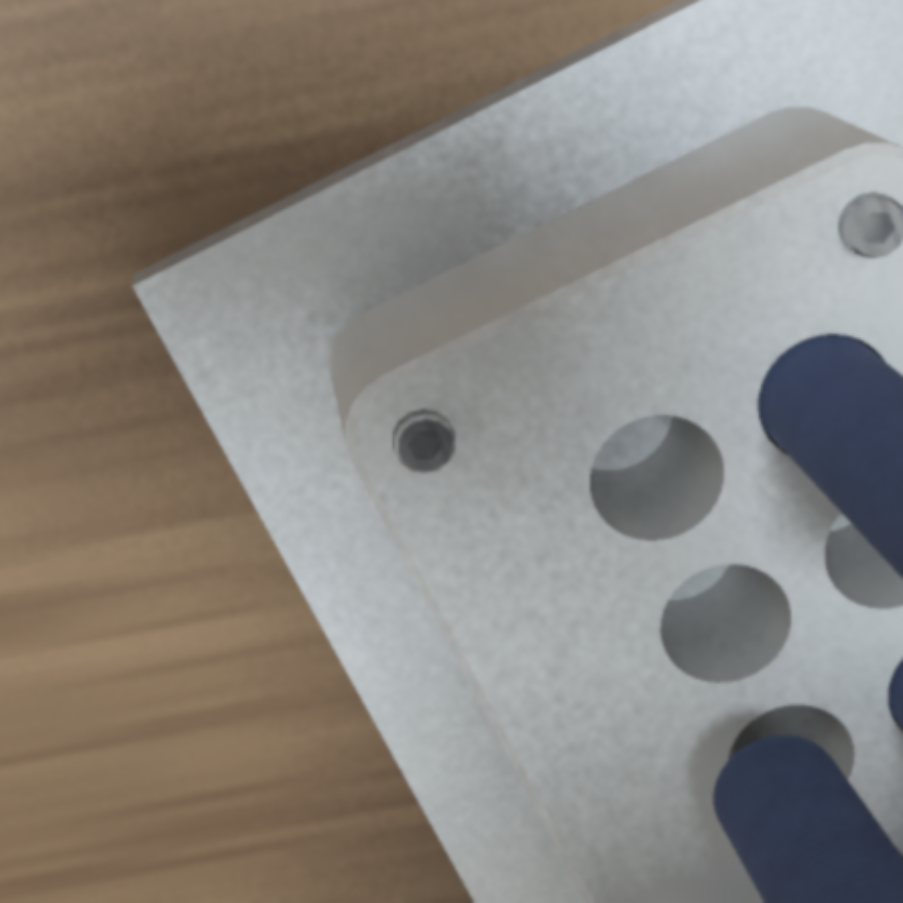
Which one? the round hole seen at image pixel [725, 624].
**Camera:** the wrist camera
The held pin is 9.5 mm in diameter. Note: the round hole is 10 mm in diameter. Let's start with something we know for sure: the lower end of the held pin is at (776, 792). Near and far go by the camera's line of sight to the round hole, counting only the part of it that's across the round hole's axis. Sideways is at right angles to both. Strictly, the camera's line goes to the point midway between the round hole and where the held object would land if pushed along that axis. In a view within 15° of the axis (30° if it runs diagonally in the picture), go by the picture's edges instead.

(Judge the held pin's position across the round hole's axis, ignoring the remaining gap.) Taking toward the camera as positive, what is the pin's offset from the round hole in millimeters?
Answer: -10 mm

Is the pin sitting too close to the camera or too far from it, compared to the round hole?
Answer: Too far
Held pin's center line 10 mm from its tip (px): (831, 878)
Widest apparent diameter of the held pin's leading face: 130 px
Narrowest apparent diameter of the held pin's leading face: 109 px
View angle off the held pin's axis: 39°
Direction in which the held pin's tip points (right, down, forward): [-0.05, -0.28, 0.96]
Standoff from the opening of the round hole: 0.7 cm
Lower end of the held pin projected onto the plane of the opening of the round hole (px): (744, 738)
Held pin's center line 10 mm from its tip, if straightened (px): (827, 878)
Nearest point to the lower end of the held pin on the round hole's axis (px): (757, 672)
